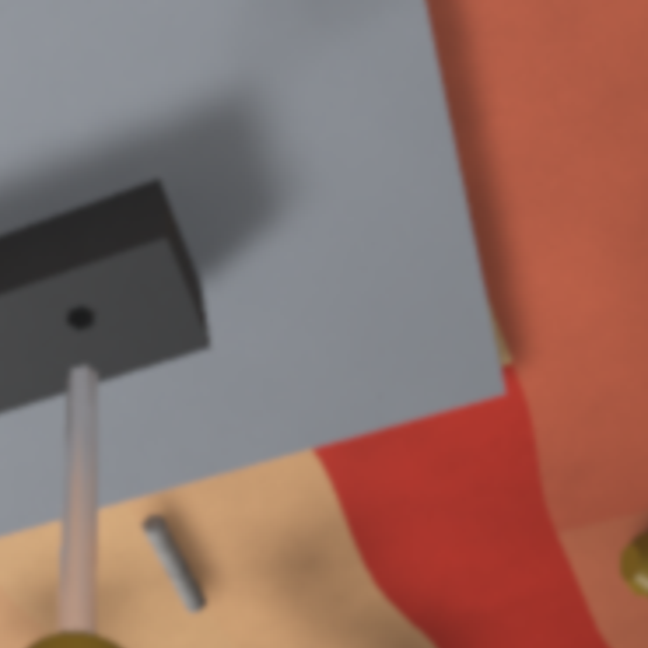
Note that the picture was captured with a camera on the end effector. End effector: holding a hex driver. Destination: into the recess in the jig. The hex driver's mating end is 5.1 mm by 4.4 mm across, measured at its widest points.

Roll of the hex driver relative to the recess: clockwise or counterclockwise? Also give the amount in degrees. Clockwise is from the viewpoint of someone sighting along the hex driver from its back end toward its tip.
Unclear from this view: probably between 29° clockwise and 6° counterclockwise. I'd look again from closer, or from another side.

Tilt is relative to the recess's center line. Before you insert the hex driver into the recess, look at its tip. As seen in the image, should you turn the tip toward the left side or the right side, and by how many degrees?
The left side, 2 degrees

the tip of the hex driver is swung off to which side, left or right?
right

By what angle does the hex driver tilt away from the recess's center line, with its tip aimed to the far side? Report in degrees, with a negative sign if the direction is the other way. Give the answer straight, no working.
2

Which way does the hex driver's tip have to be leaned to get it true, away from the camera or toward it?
Toward

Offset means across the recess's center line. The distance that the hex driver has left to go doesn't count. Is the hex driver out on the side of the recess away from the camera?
No

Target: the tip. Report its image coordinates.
(83, 376)

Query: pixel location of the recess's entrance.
(80, 318)

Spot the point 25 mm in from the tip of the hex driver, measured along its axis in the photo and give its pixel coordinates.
(80, 480)

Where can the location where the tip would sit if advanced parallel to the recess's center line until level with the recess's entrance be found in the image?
(81, 296)
